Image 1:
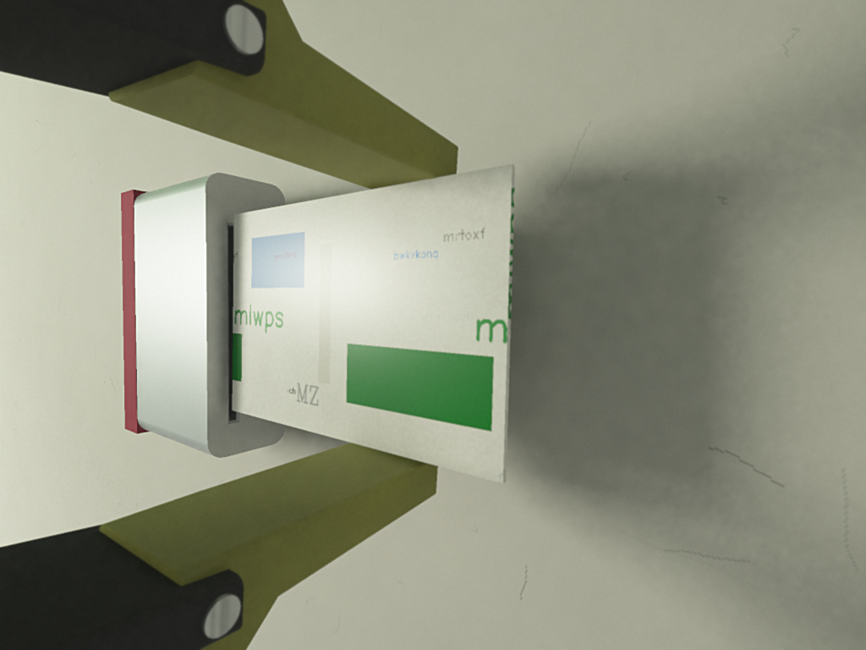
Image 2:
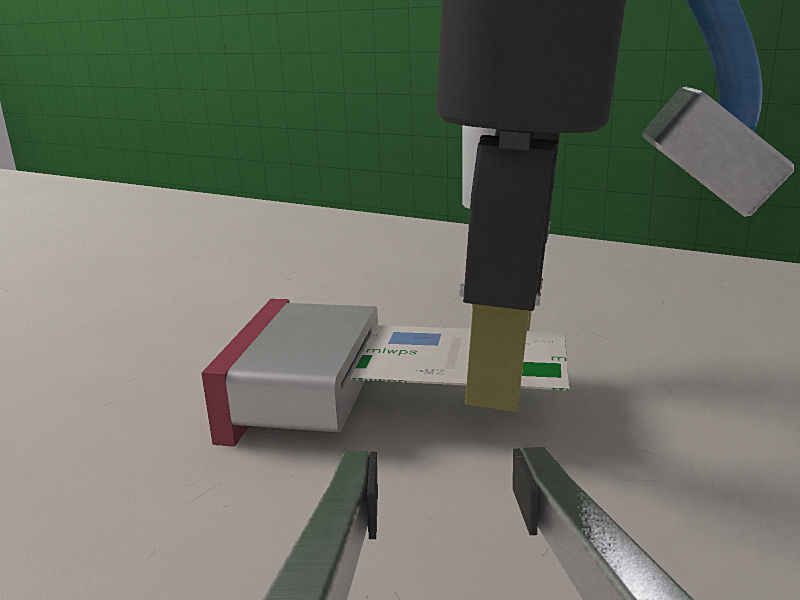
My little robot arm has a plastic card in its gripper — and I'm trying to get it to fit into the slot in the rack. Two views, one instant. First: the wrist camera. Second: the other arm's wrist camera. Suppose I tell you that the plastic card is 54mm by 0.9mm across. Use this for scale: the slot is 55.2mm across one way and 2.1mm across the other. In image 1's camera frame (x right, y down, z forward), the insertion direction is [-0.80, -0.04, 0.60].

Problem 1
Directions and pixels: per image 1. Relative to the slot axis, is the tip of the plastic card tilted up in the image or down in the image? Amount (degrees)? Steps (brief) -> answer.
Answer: Tip at (234, 313)
50 mm back along its center line: (360, 318)
If it were straight, that would be at (362, 319)
The difference has a component of 0.4 px up in the image
At about 4.66 px/mm, that's 0.4 / 4.66 = 0.1 mm
Its rear end leans asin(0.1 / 50) = 0° that way
Answer: 0°

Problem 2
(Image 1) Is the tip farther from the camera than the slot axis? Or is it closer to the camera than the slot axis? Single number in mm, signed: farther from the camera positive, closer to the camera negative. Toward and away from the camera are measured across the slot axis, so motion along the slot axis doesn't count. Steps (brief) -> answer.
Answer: Image 1: tip at (234, 313), slot at (233, 324)
Image 2: tip at (364, 350), slot at (357, 355)
Let g be the gap along the axis, d the offset away from image 1's camera, and s the offset downward in image 1
s ≈ -3.1 mm
In image 1 it looks -0.1 mm out along the axis: 0.51 g + 0.86 d + 0.02 s = -0.1
In image 2 it looks 2.9 mm out along the axis: 0.97 g + 0.09 d - 0.22 s = 2.9
Solving: g = 2.4 mm, d = -1.5 mm
Answer: -1.5

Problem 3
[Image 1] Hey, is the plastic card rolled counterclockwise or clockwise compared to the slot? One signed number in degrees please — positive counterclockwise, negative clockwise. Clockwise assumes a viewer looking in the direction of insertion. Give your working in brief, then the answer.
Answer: Across its tip, its midline runs from (233, 405) to (235, 220)
Matched to the slot, that would run from (234, 404) to (233, 219)
So it's rolled about 1° clockwise
Answer: -1

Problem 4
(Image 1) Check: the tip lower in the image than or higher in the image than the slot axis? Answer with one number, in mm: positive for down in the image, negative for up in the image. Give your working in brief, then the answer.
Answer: Tip at (234, 313), slot at (233, 324)
Gap along the axis ≈ 2.4 mm
Pushed straight in, it lands at (229, 312)
Its miss has a component of 10.9 px up in the image
Scale that way ≈ 3.56 px/mm
Offset = 10.9 / 3.56 = 3.1 mm
Answer: -3.1

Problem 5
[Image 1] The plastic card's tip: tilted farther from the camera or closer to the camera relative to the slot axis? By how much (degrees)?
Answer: 0°
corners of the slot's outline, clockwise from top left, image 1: (229, 226), (236, 227), (237, 419), (230, 420)
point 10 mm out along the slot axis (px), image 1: (253, 325)
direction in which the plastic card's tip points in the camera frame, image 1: [-0.79, -0.04, 0.61]
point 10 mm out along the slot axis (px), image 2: (380, 356)
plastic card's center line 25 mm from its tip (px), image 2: (421, 352)
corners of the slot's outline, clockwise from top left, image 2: (371, 327), (371, 331), (342, 388), (341, 383)
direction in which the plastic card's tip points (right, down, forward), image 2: [-0.98, -0.03, 0.18]
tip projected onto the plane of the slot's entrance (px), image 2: (359, 350)
